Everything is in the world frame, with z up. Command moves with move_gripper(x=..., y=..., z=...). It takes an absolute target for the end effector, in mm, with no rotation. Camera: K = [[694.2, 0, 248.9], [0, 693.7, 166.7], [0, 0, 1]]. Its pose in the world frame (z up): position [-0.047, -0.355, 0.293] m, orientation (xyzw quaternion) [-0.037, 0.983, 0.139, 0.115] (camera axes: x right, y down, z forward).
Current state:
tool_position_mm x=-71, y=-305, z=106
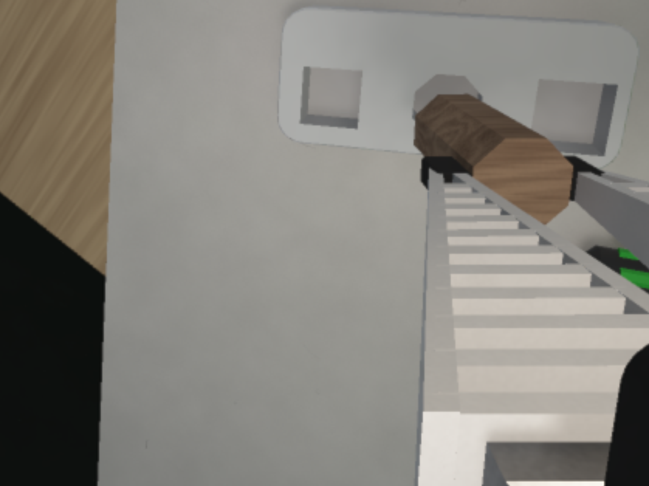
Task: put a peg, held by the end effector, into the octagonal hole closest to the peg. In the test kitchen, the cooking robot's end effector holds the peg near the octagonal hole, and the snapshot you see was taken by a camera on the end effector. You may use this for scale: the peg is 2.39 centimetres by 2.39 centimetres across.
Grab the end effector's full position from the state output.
x=-71, y=-305, z=106
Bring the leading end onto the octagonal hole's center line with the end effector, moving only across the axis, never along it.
move_gripper(x=-71, y=-305, z=106)
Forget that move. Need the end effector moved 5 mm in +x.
move_gripper(x=-66, y=-305, z=106)
